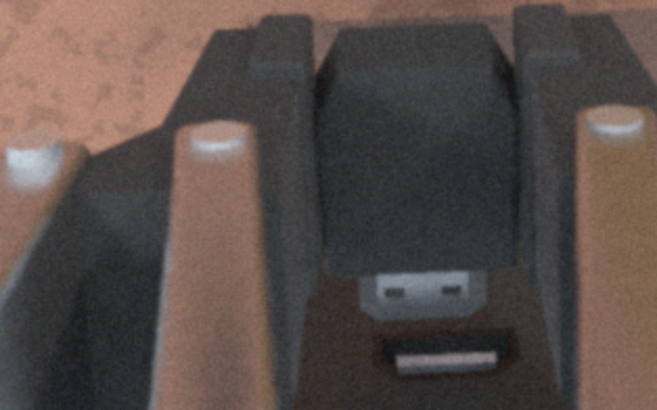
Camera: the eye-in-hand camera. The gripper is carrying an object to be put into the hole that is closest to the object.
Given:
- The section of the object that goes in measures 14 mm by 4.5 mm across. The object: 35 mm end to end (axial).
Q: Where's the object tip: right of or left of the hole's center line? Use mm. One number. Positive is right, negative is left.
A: -2
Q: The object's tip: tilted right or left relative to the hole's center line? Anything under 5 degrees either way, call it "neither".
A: neither
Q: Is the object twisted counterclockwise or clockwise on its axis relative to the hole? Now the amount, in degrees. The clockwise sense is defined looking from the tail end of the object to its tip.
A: 0 degrees
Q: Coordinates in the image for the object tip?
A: (423, 305)
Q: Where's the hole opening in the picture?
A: (446, 354)
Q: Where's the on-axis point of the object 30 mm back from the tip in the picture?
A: (415, 87)
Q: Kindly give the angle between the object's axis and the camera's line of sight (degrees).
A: 46 degrees
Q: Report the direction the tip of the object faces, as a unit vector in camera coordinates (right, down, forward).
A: [0.02, 0.87, 0.50]
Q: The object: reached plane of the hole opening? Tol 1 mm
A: no
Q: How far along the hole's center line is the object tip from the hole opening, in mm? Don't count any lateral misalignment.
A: 8 mm
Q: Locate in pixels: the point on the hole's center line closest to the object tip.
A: (444, 304)
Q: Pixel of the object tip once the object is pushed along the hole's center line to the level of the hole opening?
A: (425, 355)
